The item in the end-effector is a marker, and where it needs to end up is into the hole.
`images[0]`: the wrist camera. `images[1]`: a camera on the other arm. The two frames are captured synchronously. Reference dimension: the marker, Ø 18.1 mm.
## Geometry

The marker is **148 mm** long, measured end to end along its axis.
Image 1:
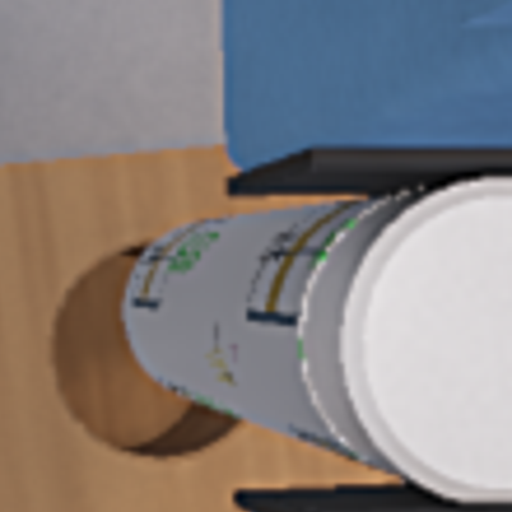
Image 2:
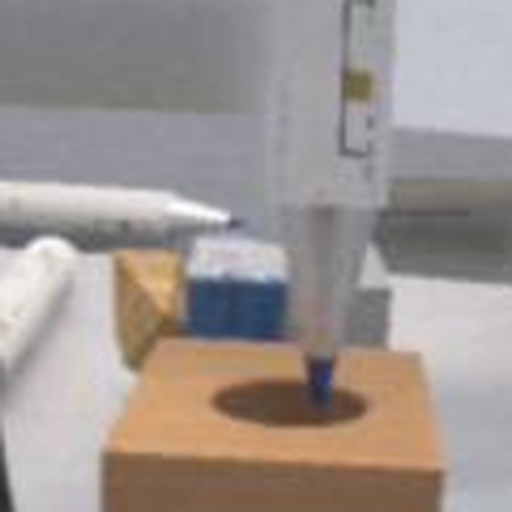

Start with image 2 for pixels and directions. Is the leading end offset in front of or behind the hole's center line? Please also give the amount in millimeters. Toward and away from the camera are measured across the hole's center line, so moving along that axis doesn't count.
2.4 mm in front
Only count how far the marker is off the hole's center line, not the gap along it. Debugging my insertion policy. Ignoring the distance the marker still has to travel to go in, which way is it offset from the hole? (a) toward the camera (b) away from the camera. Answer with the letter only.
a
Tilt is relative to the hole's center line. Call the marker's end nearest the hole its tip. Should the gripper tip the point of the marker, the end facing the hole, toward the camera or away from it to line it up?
Away from it
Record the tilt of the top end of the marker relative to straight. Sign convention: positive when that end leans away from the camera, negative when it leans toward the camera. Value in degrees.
8°
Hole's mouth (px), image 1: (164, 350)
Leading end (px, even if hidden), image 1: (180, 306)
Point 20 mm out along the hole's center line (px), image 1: (211, 349)
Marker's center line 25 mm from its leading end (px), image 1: (210, 310)
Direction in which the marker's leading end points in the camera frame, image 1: [-0.33, -0.04, 0.94]
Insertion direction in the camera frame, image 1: [-0.45, 0.00, 0.89]
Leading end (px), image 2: (318, 405)
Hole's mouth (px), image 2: (289, 400)
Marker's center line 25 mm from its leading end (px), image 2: (324, 240)
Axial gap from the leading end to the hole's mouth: 0.2 mm
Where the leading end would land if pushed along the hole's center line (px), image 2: (318, 406)
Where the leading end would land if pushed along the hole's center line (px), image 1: (179, 307)
